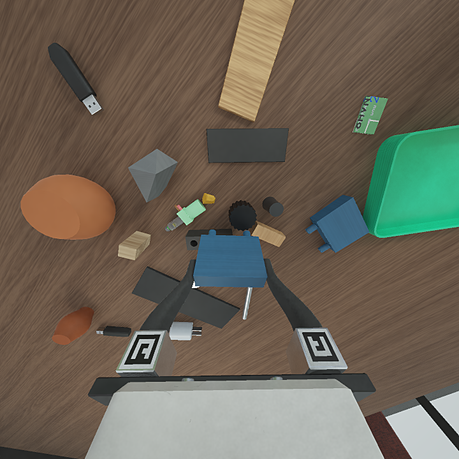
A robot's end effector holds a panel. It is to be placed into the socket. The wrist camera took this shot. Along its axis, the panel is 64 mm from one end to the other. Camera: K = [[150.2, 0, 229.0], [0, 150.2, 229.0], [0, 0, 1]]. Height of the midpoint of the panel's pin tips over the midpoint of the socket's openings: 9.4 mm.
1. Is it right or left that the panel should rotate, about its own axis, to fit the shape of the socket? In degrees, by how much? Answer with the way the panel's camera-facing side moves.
3° left
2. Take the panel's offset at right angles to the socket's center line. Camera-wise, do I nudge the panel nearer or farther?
farther
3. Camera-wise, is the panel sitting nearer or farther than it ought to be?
nearer
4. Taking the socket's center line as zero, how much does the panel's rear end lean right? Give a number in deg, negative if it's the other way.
-1
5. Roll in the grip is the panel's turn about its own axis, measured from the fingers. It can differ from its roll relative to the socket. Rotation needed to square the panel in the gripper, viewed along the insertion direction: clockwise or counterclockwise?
Counterclockwise
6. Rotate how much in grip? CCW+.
+3°
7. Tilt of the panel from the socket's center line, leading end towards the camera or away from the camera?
Towards
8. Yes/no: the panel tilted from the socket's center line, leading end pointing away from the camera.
No
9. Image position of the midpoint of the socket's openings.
(209, 242)
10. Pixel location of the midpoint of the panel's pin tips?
(229, 232)
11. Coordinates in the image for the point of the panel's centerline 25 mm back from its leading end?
(229, 248)
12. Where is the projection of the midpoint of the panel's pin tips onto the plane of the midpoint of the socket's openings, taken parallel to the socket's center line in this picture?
(229, 229)
